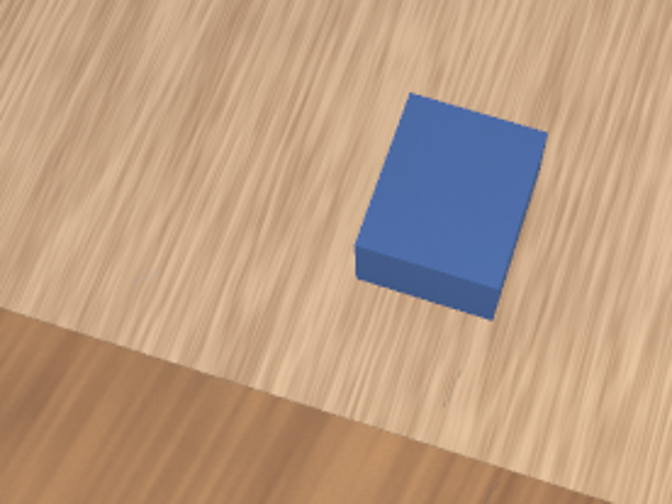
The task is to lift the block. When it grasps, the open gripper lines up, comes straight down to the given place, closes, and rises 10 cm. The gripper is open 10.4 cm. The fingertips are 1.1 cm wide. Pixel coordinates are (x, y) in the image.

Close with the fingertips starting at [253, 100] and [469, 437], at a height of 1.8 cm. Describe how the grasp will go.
A finger catches its edge, and pushes it aside.
